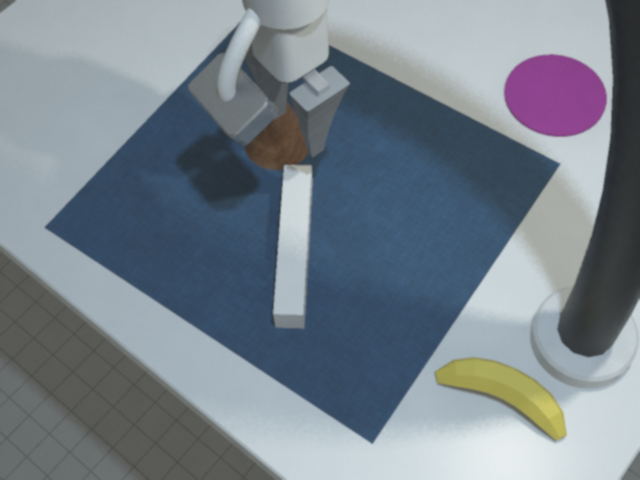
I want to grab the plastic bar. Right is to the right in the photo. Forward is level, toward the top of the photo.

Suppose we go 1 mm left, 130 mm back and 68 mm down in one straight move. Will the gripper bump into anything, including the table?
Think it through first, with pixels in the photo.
Path of the gripper's tip: (297, 133) to (298, 295)
Height above the table: 78 mm to 10 mm
After 106 mm, a finger hits the plastic bar at (282, 225).
Answer: Yes
